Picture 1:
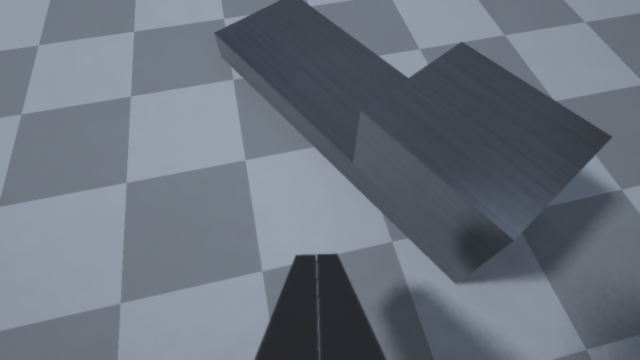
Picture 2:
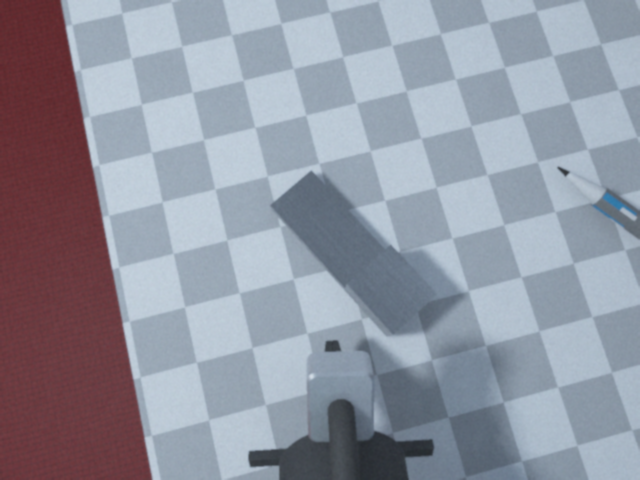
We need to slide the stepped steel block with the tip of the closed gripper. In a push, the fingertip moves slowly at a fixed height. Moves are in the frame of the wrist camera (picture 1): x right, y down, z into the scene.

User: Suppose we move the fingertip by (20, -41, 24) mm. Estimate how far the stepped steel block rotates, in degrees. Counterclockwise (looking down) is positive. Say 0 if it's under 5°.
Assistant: 0

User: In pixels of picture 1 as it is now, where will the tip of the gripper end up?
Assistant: (388, 104)

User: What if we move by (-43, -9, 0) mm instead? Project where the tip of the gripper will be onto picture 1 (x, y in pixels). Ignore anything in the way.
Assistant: (118, 228)

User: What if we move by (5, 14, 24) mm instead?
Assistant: (336, 298)
